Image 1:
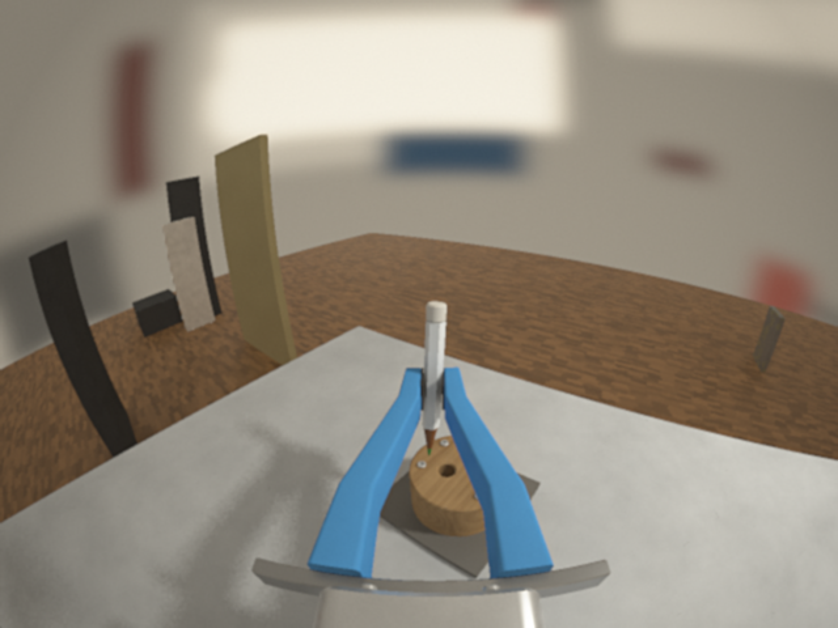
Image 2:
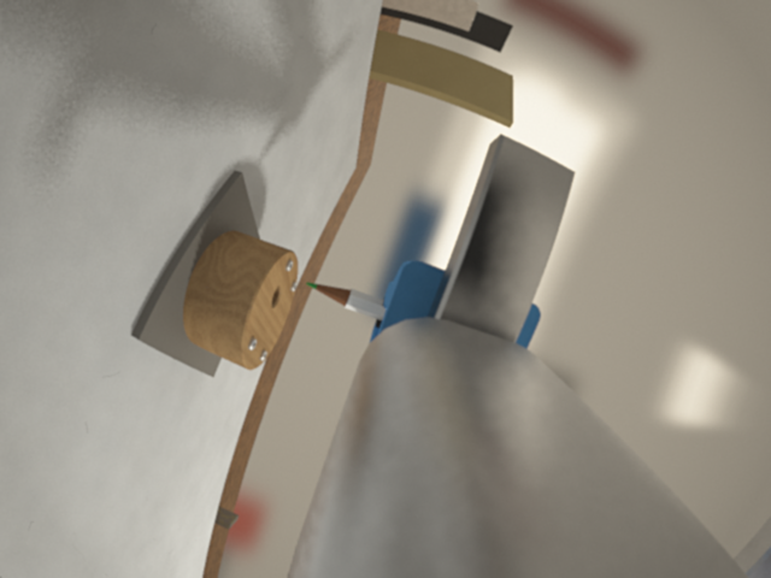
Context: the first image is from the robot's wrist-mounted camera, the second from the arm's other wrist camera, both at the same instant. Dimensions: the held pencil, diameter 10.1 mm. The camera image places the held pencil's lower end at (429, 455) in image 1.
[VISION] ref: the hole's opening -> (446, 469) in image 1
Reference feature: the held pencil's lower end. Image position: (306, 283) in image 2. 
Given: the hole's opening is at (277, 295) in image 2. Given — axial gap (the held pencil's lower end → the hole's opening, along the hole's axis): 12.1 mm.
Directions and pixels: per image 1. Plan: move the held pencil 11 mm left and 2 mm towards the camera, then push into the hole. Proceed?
Not yet. That move goes the wrong way. Tilt the held pencil's back end 3° left and 11° towards the camera, pivoting on its leading end. Move the held pencil 11 mm right and 2 mm towards the camera. Then guide it straight in.
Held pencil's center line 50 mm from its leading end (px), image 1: (432, 381)
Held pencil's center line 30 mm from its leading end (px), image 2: (363, 303)
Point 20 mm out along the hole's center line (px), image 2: (314, 309)
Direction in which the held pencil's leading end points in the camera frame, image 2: [-0.91, -0.34, -0.25]
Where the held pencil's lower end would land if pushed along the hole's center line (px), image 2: (284, 274)
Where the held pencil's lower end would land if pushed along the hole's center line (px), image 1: (429, 467)
